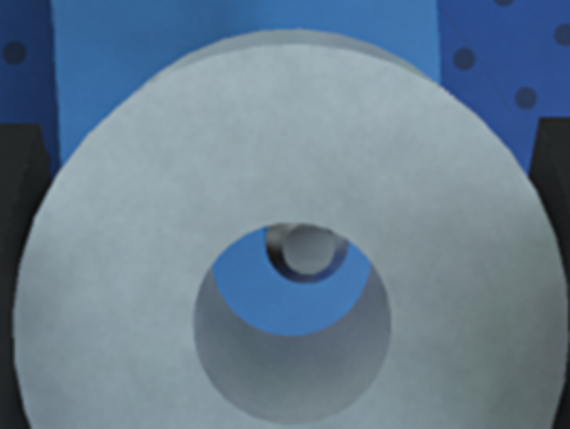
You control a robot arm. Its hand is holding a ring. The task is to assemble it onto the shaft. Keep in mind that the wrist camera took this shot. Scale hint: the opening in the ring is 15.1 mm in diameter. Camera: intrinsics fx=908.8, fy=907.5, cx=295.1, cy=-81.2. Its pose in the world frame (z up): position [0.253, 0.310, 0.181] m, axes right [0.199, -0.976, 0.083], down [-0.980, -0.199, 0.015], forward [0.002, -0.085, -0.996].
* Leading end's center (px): [291, 253]
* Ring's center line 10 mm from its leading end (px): [291, 292]
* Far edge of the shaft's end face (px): [314, 273]
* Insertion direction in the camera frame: [-0.08, -0.01, 1.00]
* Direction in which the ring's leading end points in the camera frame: [-0.01, 0.05, 1.00]
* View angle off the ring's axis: 17.4°
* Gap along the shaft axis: 9.2 mm
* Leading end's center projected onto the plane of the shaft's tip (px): [284, 219]
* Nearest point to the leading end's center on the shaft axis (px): [318, 285]
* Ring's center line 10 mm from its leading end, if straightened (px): [300, 299]

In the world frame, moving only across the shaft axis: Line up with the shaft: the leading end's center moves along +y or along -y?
-y

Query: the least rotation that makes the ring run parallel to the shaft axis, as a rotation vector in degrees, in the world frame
[5, -3, 0]

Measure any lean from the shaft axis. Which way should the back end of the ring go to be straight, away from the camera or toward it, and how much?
Away from the camera, 4.5 degrees.

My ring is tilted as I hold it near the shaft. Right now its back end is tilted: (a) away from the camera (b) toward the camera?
b

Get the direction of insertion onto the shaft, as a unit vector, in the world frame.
[0.00, 0.00, -1.00]

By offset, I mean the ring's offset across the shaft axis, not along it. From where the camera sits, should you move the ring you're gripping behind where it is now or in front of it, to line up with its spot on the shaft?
Behind

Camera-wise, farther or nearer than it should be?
Nearer

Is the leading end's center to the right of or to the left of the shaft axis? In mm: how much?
1.8 mm left

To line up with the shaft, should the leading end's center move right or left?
Right

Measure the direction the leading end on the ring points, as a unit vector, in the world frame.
[-0.05, -0.08, -1.00]
